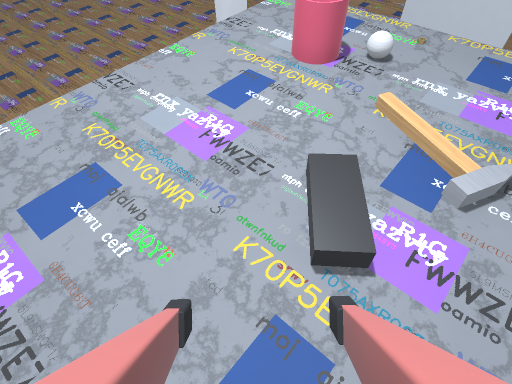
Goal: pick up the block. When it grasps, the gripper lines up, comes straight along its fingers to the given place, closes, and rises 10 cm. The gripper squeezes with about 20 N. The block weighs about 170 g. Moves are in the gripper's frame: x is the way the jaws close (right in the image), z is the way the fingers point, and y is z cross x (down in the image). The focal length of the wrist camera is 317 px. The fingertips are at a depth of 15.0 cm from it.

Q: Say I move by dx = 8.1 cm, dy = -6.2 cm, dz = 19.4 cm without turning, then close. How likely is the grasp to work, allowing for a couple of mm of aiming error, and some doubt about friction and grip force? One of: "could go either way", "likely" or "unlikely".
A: likely

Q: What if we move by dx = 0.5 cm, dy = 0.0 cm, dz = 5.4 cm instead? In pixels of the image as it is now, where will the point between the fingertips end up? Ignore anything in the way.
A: [268, 281]

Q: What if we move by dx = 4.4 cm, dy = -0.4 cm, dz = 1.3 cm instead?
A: [344, 293]

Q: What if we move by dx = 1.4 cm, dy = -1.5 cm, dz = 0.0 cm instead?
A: [289, 281]

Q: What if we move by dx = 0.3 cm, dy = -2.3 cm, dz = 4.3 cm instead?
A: [263, 248]

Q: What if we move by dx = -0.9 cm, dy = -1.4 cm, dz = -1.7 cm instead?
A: [238, 295]

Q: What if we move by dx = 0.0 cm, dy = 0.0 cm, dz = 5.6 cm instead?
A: [259, 280]

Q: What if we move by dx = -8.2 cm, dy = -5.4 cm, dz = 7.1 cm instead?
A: [140, 199]

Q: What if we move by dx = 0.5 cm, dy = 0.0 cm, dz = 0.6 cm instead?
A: [269, 309]
